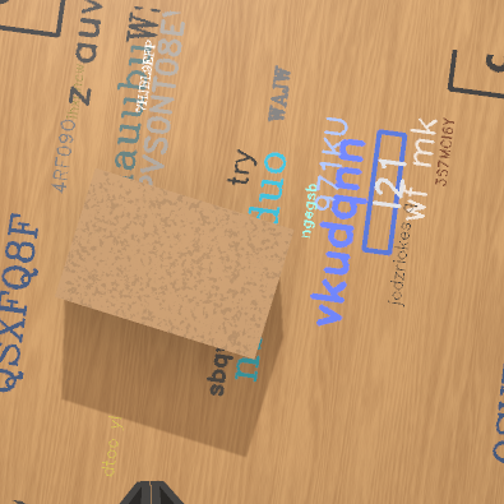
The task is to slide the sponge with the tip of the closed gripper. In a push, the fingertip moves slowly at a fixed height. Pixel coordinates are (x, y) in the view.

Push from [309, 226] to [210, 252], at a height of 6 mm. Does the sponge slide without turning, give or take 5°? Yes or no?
Yes
